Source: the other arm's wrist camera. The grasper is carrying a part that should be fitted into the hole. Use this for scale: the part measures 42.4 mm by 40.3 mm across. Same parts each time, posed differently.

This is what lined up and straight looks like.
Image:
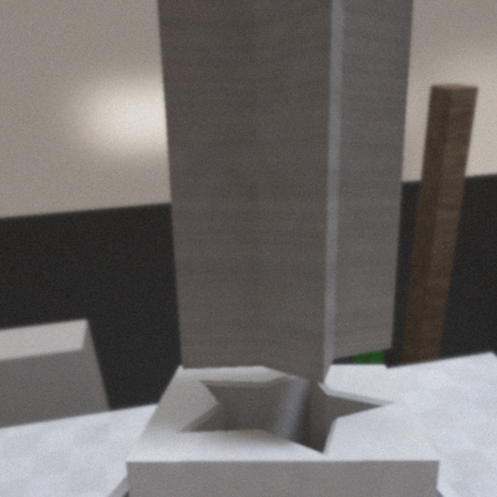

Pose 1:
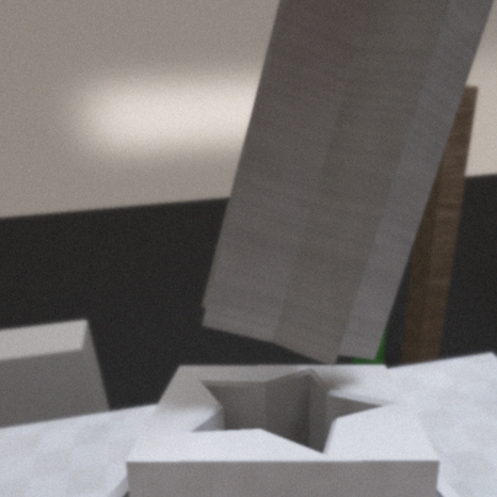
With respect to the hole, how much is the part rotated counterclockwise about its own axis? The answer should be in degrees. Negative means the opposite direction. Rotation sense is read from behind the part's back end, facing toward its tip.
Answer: 8
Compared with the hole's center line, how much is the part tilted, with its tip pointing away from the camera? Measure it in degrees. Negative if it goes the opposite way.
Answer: -6
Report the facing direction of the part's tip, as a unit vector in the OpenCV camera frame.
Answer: [-0.28, 0.94, 0.21]

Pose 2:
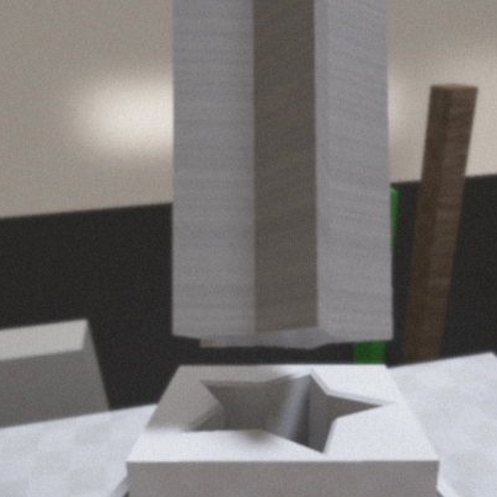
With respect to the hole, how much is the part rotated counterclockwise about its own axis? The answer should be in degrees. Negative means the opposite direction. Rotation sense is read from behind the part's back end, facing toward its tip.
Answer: -2
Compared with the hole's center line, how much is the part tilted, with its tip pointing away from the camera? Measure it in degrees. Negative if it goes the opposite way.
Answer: -21
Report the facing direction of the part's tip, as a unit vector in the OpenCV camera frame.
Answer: [0.01, 1.00, -0.04]

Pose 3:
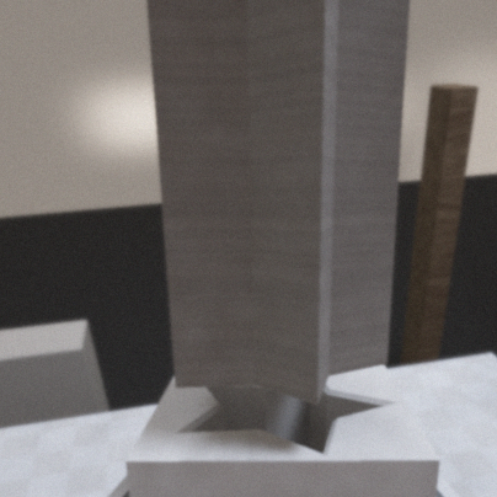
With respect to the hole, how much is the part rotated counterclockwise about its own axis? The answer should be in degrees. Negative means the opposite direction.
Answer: 0
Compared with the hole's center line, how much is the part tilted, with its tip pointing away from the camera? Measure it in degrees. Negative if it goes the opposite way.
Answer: 0
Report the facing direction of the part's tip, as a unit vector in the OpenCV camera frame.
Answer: [0.01, 0.95, 0.32]

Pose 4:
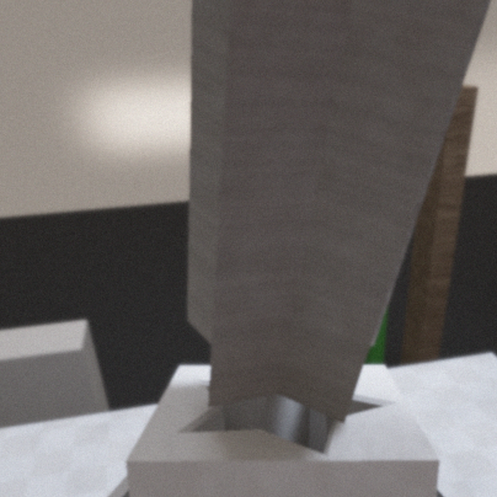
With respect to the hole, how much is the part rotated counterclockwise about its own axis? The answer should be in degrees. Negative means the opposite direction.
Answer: 17
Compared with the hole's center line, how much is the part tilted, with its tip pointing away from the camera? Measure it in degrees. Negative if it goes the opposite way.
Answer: 25
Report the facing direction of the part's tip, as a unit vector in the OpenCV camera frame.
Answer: [-0.13, 0.71, 0.69]

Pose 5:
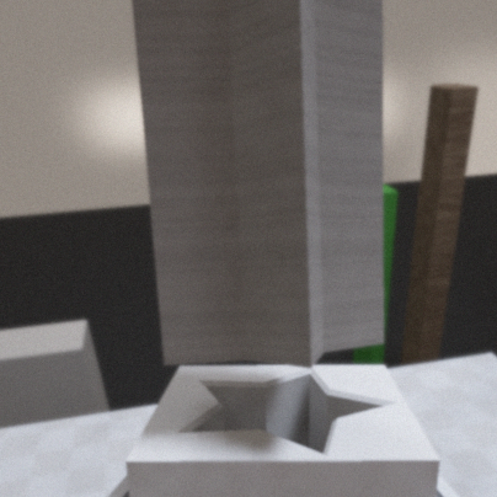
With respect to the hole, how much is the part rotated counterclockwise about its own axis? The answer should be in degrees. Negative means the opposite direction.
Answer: 0
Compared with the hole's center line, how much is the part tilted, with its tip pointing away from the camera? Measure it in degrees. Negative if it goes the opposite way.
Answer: -7
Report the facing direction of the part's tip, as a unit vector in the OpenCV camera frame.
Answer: [0.04, 0.98, 0.21]

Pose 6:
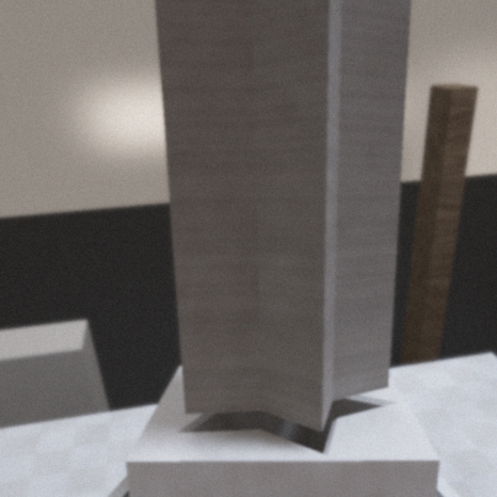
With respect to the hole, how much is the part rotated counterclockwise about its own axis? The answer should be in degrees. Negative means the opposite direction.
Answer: 0
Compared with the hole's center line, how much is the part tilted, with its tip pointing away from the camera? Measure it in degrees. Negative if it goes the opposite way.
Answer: 0
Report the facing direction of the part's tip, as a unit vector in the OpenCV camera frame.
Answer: [0.01, 0.95, 0.32]

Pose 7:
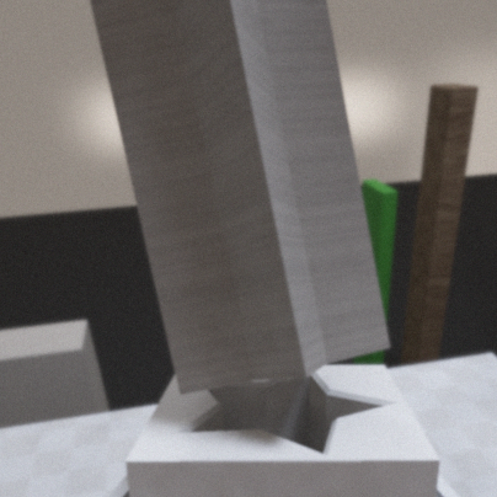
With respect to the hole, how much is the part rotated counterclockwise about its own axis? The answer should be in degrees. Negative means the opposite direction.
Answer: -6
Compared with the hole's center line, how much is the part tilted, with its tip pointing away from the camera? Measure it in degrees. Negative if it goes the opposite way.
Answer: -13
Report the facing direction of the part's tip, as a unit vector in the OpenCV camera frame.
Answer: [0.20, 0.97, 0.11]
